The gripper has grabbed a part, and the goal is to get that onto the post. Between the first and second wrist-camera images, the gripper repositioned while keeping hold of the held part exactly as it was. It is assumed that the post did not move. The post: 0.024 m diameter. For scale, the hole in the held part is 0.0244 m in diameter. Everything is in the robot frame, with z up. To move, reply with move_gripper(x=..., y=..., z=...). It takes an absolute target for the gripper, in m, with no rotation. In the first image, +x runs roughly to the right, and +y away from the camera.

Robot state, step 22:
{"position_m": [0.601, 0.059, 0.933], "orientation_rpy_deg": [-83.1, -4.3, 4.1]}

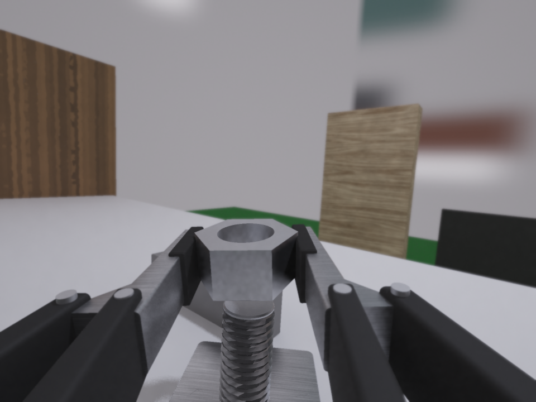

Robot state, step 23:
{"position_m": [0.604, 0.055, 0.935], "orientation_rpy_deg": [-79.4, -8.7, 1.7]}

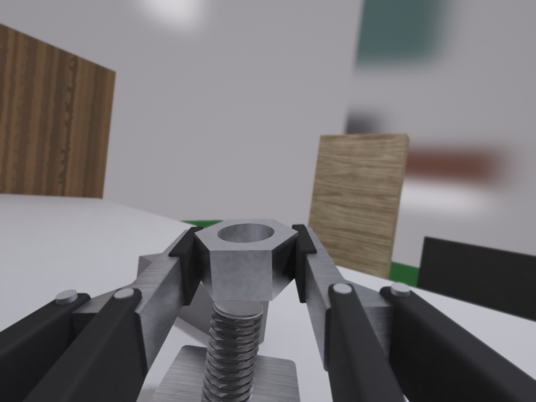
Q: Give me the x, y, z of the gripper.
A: [0.604, 0.055, 0.935]
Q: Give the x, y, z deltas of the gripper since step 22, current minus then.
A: [0.003, -0.004, 0.002]
